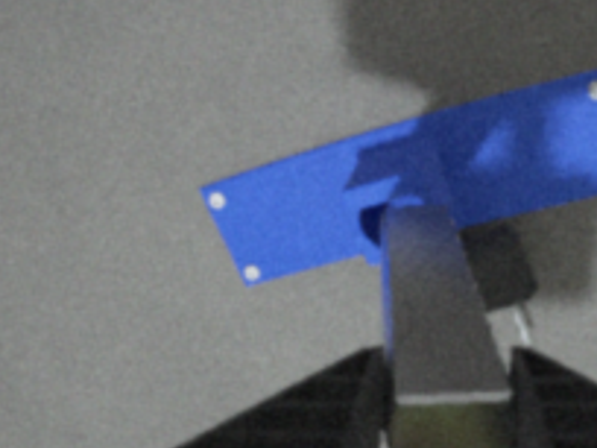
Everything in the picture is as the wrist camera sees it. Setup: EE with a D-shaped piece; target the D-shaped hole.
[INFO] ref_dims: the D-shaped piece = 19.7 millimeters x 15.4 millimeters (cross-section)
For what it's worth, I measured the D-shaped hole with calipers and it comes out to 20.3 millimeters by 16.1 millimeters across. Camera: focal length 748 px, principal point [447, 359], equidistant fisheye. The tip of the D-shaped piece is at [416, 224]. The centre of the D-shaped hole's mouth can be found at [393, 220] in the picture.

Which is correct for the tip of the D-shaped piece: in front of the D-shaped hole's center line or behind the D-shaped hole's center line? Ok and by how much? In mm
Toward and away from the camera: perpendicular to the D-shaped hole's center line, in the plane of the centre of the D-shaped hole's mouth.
In front, 3 mm
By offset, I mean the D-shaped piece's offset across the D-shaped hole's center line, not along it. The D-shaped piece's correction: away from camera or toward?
Away from the camera.
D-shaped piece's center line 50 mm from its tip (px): [427, 287]
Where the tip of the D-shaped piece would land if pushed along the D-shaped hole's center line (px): [418, 215]
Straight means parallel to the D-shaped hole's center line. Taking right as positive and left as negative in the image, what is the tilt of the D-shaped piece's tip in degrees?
-6°
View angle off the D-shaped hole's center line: 26 deg
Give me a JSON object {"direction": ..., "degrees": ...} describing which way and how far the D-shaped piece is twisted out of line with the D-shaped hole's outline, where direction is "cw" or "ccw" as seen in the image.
{"direction": "cw", "degrees": 18}
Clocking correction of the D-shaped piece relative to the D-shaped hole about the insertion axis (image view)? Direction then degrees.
CCW 18 deg
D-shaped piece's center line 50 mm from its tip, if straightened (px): [391, 322]
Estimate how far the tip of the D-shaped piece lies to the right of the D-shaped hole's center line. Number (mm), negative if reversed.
6
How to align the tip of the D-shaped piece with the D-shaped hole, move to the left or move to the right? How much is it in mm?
Left, 6 mm
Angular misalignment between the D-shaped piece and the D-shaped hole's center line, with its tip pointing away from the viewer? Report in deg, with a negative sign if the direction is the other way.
12
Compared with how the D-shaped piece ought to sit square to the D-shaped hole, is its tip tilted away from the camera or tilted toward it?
Away from the camera
